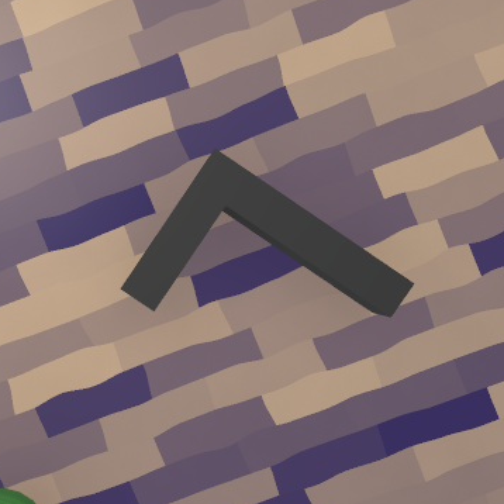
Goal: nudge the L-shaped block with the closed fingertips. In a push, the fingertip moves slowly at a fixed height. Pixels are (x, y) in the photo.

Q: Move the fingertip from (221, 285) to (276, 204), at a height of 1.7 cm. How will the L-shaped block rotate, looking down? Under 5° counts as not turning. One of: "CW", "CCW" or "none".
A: none

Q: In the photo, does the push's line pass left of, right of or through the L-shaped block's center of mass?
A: Through it

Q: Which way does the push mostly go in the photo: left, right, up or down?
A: up
